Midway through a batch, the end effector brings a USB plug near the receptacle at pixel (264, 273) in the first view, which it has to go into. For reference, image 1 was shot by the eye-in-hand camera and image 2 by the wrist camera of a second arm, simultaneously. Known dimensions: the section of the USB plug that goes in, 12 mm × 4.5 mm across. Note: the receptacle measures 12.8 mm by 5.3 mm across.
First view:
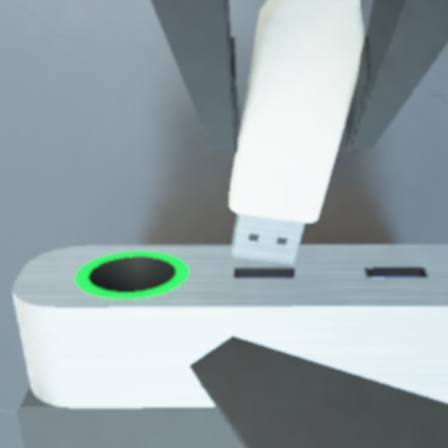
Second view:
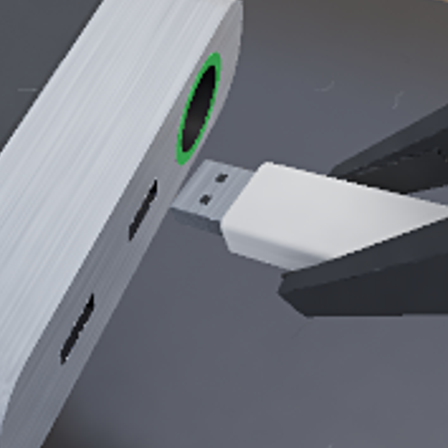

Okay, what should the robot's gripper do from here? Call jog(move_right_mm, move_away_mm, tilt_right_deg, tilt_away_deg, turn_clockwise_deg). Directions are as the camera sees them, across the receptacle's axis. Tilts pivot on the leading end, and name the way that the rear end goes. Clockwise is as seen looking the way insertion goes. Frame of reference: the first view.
jog(0.3, 10.9, -10, 20, 1)

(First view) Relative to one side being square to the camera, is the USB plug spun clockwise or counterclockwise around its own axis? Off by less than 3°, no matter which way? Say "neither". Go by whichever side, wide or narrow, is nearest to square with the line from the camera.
Counterclockwise
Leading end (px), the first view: (262, 253)
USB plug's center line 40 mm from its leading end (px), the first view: (305, 62)
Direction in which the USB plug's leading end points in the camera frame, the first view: [-0.17, 0.61, 0.78]
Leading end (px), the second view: (190, 190)
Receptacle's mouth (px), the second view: (142, 211)
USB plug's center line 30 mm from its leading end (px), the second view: (341, 232)
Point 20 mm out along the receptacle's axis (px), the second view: (242, 246)
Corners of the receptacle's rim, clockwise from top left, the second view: (156, 177), (156, 194), (128, 244), (128, 228)
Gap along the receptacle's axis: 9.2 mm
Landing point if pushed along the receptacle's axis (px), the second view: (142, 174)
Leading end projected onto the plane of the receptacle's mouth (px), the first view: (263, 296)

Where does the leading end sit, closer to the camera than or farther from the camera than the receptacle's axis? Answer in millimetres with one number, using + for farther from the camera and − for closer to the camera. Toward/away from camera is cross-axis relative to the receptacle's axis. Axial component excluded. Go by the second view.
-8.9

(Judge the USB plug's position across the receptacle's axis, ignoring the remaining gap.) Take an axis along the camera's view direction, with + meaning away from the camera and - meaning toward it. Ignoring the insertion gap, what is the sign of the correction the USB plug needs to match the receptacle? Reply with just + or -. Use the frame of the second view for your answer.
+
